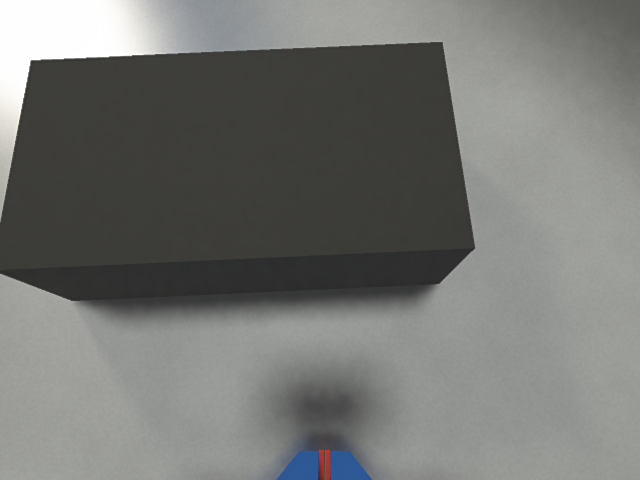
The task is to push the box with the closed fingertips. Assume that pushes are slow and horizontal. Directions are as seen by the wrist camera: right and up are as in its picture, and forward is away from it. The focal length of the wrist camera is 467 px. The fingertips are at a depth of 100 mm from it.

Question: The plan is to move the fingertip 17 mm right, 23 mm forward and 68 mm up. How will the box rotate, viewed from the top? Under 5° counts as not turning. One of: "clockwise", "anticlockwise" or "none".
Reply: anticlockwise

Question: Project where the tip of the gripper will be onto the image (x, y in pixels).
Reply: (386, 159)

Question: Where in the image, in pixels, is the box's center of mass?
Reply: (247, 178)

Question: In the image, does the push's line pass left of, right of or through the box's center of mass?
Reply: Right of it
